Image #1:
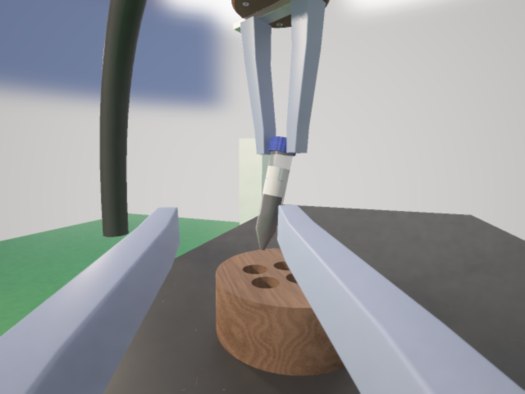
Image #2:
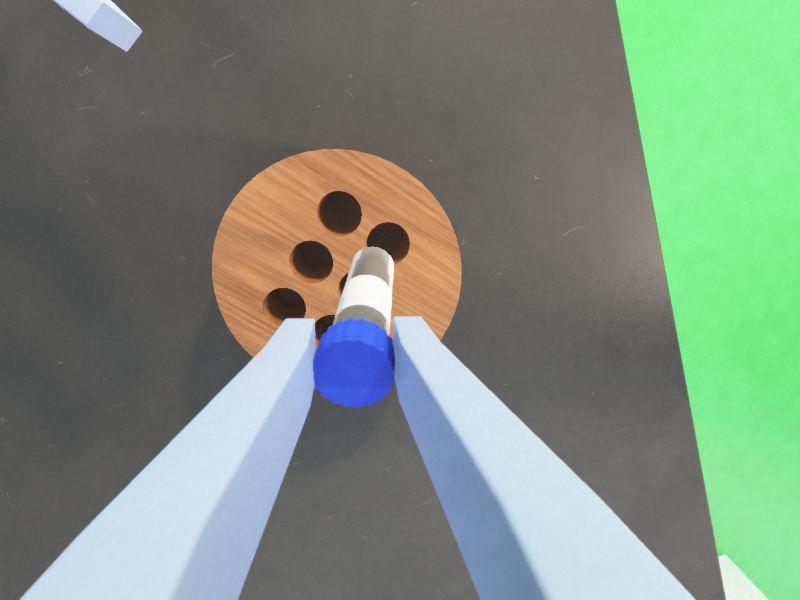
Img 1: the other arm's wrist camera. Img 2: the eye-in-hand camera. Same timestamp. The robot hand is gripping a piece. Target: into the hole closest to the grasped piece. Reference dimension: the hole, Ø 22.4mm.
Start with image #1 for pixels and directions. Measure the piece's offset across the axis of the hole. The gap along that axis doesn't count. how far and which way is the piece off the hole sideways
6.2 mm right

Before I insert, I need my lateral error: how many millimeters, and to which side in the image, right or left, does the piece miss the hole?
6.2 mm, right

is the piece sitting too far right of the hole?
yes

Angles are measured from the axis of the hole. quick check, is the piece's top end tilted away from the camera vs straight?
yes

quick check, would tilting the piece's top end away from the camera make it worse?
yes

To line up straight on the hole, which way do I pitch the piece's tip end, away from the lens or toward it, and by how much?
Away from the lens, 5.1°

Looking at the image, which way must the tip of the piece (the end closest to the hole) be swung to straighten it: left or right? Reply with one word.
right

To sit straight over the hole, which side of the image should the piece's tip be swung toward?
Right

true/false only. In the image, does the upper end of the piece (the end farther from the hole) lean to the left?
false

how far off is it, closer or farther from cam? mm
closer, 3.5 mm
